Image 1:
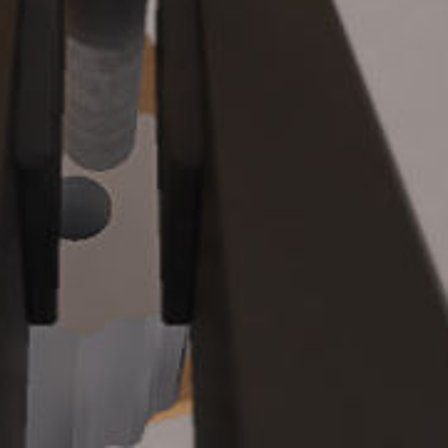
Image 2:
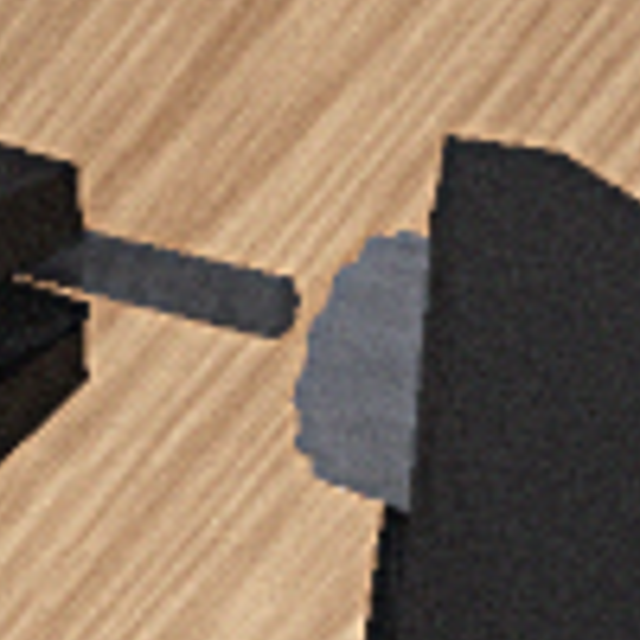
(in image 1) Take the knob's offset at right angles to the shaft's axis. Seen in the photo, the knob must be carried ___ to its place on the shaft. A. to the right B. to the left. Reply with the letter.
A

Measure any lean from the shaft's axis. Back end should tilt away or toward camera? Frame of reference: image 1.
away

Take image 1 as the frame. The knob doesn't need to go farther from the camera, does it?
Yes, it does.

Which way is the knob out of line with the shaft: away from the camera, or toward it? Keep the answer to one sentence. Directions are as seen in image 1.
It is out of line toward the camera.

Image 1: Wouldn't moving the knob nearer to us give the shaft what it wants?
No
